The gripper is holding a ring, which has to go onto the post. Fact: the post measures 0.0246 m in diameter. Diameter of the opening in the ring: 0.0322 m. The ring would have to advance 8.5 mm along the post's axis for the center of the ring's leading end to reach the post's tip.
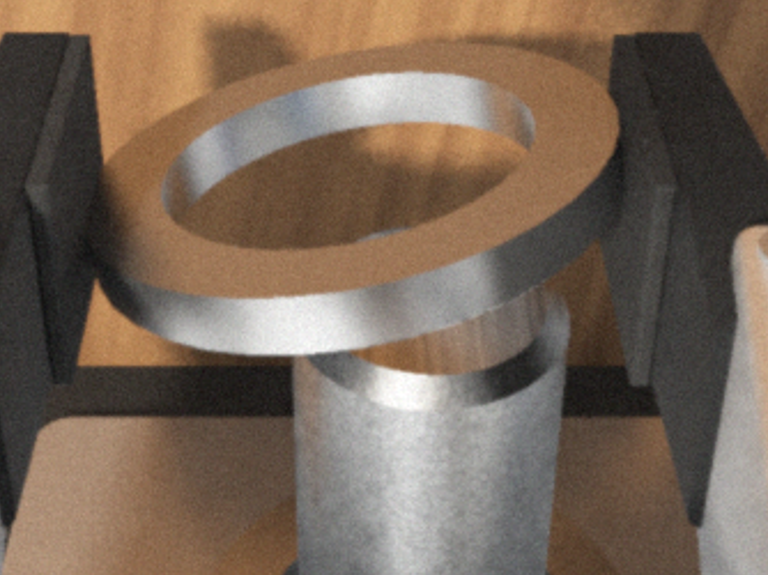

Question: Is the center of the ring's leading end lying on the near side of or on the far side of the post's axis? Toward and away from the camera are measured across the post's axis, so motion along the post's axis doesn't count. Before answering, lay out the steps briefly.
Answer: Leading end at [357, 205], post at [430, 296]
Gap along the axis ≈ 8.5 mm
Pushed straight on, it lands at [357, 282]
Its miss has a component of 12.1 px to the far side
Scale that way ≈ 7.18 px/mm
Offset = 12.1 / 7.18 = 1.7 mm
Answer: Far side
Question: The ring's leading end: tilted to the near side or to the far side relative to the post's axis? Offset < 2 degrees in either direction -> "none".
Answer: Near side
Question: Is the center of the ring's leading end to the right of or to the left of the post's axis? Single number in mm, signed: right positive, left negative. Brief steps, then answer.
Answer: Leading end at [357, 205], post at [430, 296]
Gap along the axis ≈ 8.5 mm
Pushed straight on, it lands at [357, 282]
Its miss has a component of 73.6 px left
Scale that way ≈ 11.3 px/mm
Offset = 73.6 / 11.3 = 6.5 mm
Answer: -6.5
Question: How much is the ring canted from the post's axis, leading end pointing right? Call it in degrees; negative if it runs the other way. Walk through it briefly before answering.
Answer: Leading end at [357, 205]
10 mm back along its center line: [335, 100]
If it were straight, that would be at [357, 107]
The difference has a component of 22.9 px left
At about 12.03 px/mm, that's 22.9 / 12.03 = 1.9 mm
Its rear end leans asin(1.9 / 10) = 11° that way, so its leading end points right
Answer: +11
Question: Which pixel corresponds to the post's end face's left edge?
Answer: [314, 293]
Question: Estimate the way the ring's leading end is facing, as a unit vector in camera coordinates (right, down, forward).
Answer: [0.19, 0.90, 0.41]
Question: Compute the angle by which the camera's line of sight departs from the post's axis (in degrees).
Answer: 51
